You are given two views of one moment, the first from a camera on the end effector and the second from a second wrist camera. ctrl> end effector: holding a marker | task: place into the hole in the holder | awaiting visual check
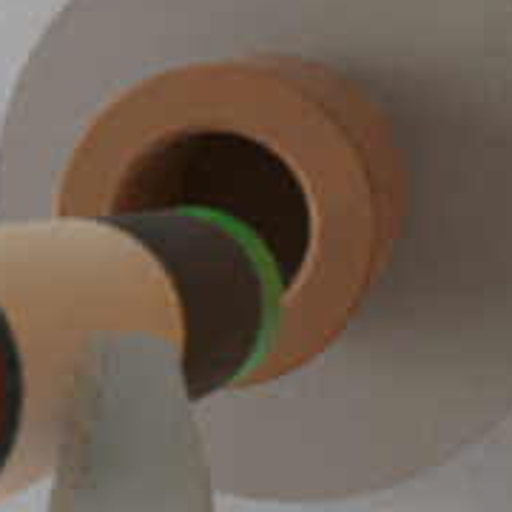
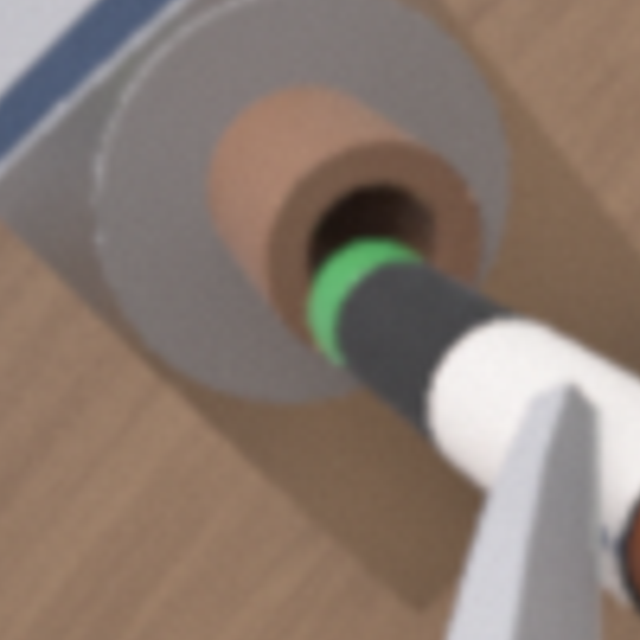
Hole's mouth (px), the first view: [214, 227]
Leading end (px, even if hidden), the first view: [193, 300]
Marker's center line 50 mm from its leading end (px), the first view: [42, 343]
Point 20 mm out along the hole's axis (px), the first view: [179, 252]
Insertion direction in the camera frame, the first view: [0.03, 0.00, 1.00]
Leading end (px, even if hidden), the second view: [370, 305]
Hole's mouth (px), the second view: [376, 253]
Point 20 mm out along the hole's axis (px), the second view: [424, 299]
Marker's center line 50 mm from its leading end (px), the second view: [534, 419]
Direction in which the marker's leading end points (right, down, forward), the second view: [-0.48, -0.19, 0.86]
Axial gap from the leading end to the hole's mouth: 11 mm
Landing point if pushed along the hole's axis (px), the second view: [346, 279]
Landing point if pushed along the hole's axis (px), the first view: [212, 283]
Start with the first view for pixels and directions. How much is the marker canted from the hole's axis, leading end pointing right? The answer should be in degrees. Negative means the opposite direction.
3
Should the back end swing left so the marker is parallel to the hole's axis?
No
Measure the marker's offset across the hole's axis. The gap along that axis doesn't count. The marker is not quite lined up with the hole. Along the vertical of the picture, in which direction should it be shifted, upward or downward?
Upward
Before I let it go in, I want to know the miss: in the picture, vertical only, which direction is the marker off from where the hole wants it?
Down
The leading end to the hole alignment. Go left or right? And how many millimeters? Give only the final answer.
0 mm
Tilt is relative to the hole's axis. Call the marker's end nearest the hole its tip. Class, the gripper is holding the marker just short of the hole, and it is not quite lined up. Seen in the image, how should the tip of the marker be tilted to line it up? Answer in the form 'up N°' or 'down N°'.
up 5°
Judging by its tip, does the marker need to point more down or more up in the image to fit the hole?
up
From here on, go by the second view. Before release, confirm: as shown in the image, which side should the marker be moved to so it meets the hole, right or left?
Right
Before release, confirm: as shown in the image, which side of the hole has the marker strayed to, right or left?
Left
